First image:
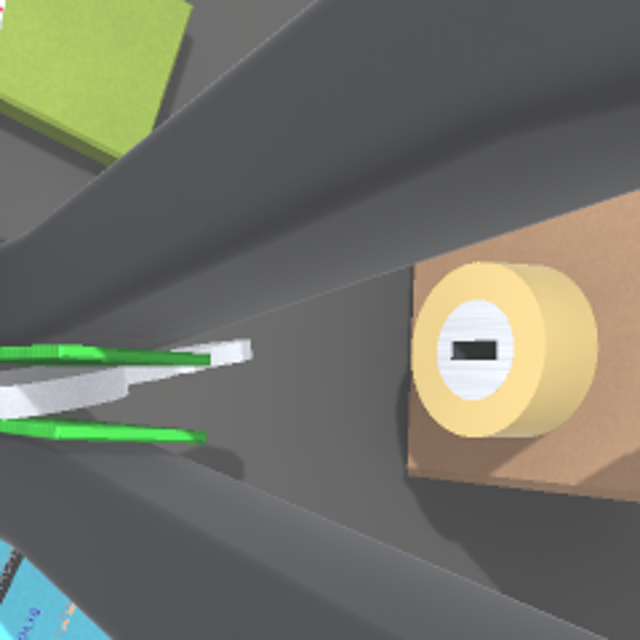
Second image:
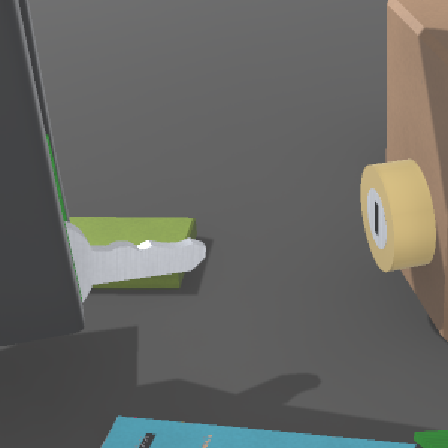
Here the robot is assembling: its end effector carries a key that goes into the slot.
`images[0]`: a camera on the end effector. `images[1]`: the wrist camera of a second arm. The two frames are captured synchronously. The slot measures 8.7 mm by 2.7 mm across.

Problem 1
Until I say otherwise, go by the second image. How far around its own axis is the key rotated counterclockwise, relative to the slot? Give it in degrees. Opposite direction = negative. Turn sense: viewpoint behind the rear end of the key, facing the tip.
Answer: 0
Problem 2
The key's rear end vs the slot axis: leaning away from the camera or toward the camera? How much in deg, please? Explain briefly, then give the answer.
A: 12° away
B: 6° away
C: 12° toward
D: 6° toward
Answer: If it were straight, the key would be seen about 84° from end-on
It's seen about 72° from end-on
Its rear end leans 84 - 72 = 12° toward the camera, so its tip points away from the camera
Final answer: C
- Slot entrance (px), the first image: (474, 350)
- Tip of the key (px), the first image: (244, 349)
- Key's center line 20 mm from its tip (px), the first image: (123, 371)
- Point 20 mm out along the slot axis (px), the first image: (363, 347)
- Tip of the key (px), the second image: (203, 249)
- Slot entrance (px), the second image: (376, 218)
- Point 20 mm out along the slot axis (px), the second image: (291, 233)
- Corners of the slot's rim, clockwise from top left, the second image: (375, 199), (378, 205), (378, 237), (375, 231)
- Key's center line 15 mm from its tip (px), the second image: (133, 258)
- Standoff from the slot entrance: 39.6 mm
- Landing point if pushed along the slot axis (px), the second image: (377, 220)
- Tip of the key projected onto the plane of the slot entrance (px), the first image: (474, 355)
